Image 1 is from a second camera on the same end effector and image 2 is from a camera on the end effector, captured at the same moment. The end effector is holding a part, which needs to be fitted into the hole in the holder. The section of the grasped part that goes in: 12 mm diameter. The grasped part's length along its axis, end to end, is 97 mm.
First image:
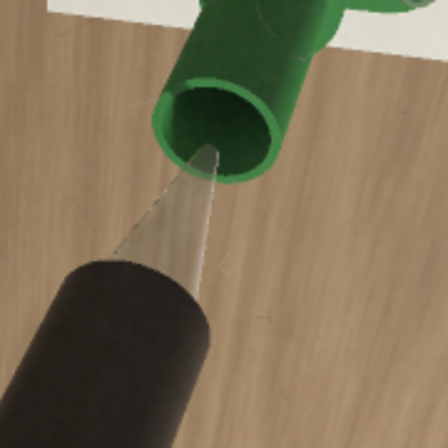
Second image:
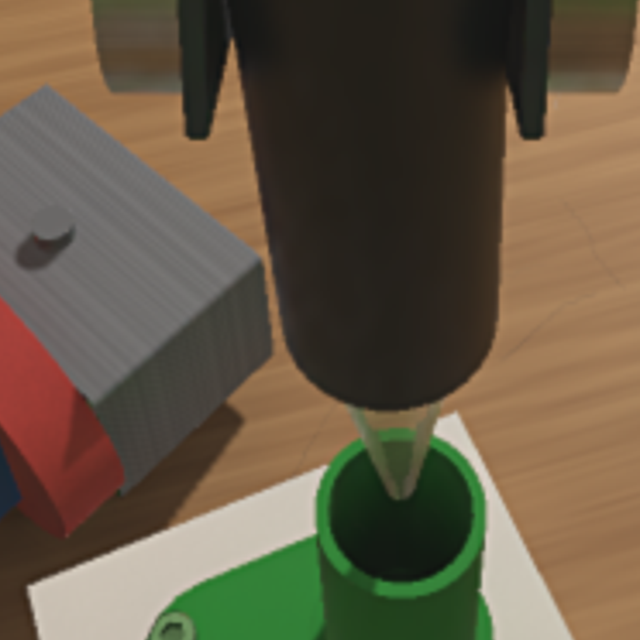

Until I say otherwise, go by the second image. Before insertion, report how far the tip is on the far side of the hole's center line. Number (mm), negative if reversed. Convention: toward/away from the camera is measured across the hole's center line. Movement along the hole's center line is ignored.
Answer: 0.2
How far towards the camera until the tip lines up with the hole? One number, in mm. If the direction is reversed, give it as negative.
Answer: 0.2
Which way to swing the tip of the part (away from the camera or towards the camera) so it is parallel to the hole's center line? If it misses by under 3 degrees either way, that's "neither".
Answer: neither
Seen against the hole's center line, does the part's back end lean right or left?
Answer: Left
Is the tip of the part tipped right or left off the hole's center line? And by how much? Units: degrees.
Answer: Right, 2 degrees
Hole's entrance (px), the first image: [215, 132]
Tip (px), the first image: [209, 152]
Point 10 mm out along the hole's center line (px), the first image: [193, 184]
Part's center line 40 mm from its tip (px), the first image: [99, 395]
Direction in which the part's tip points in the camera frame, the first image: [0.37, -0.57, 0.73]
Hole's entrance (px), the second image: [400, 508]
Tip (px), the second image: [400, 486]
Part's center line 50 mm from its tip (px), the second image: [378, 140]
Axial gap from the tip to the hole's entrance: 3.9 mm
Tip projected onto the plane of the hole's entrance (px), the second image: [400, 506]
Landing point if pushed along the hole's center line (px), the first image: [217, 133]
